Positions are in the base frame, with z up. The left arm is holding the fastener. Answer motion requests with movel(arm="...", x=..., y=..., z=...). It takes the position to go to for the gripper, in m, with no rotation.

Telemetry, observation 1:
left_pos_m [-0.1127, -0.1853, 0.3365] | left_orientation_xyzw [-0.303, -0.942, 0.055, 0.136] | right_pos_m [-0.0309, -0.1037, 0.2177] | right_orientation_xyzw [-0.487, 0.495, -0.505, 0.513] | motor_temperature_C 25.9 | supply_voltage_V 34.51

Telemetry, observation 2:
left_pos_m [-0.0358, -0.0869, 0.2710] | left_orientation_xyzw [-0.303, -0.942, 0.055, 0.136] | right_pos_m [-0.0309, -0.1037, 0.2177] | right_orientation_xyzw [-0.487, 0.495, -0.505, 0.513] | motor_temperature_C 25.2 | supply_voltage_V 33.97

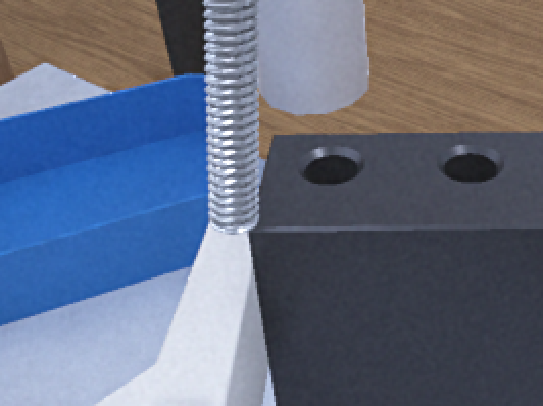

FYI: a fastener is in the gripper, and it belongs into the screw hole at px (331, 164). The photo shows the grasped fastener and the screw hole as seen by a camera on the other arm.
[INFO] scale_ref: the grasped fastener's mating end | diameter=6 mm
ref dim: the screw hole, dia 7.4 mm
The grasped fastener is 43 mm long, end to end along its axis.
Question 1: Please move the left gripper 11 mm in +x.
movel(arm="left", x=-0.0248, y=-0.0869, z=0.2710)

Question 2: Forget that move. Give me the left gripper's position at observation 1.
[-0.1127, -0.1853, 0.3365]

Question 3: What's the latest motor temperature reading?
25.2 C
